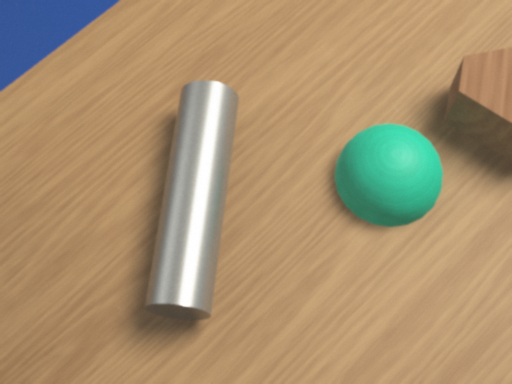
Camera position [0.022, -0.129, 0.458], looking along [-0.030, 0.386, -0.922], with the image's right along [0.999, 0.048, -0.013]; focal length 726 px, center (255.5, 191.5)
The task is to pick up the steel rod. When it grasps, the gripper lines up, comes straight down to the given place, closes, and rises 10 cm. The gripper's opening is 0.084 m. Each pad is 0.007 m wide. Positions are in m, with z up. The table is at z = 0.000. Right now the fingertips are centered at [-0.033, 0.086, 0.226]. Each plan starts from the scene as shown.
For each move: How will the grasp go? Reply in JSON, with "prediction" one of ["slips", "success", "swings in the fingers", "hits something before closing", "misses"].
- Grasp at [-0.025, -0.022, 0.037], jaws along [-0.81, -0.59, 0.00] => {"prediction": "slips"}
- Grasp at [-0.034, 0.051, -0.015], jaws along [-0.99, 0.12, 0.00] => {"prediction": "hits something before closing"}
